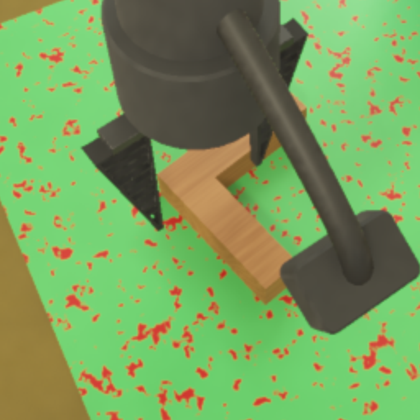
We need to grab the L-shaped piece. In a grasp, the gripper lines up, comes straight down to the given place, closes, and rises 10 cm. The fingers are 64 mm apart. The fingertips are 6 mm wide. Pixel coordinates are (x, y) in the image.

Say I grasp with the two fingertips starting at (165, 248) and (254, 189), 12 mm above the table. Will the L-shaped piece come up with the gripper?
Yes
